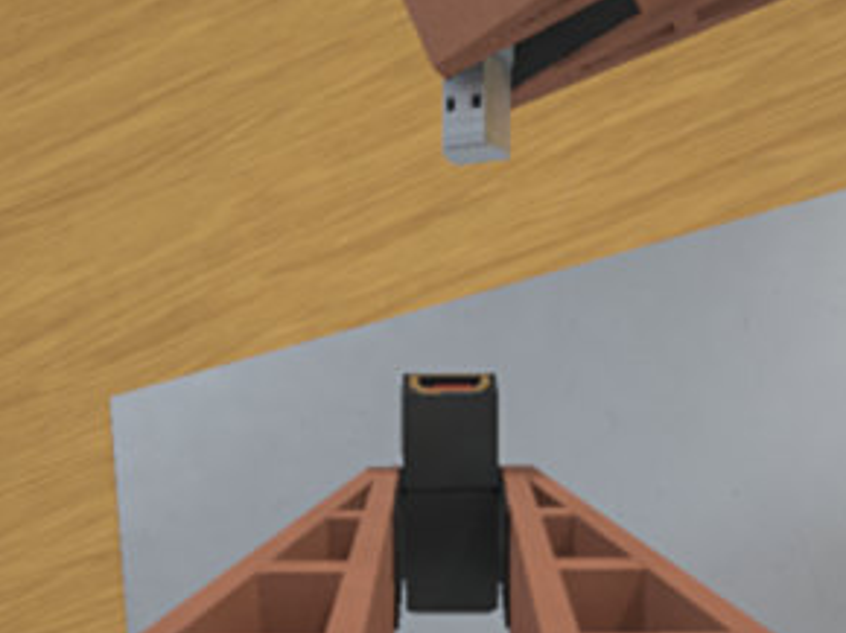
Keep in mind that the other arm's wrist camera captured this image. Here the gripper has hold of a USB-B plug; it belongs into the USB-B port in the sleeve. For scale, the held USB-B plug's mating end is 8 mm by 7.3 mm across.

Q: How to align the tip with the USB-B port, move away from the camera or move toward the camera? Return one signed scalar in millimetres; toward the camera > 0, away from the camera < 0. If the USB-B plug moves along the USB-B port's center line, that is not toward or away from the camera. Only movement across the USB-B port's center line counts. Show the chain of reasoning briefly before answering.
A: Tip at x=473, y=155, USB-B port at x=449, y=383
Gap along the axis ≈ 29.9 mm
Pushed straight in, it lands at x=474, y=378
Its miss has a component of 4.2 px away from the camera
Scale that way ≈ 1.63 px/mm
Offset = 4.2 / 1.63 = 2.6 mm
Answer: 2.6
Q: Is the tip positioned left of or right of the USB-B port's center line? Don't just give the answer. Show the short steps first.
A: Tip at x=473, y=155, USB-B port at x=449, y=383
Gap along the axis ≈ 29.9 mm
Pushed straight in, it lands at x=474, y=378
Its miss has a component of 24.6 px right
Scale that way ≈ 7.29 px/mm
Offset = 24.6 / 7.29 = 3.4 mm
Answer: Right
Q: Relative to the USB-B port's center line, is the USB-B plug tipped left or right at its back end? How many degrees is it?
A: 0 deg
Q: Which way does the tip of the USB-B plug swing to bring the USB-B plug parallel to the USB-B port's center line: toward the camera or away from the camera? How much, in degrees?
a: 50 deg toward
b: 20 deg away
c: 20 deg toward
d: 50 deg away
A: b
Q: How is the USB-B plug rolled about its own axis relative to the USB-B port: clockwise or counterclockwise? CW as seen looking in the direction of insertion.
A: Clockwise
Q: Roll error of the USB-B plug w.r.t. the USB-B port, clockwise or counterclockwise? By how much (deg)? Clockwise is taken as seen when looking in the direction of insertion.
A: 20 deg clockwise
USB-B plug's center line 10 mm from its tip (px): x=472, y=79
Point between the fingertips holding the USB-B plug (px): x=441, y=49
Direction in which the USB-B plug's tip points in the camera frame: [0.00, 1.00, -0.04]
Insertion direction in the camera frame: [0.01, 0.95, 0.30]
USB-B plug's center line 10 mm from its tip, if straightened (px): x=472, y=74
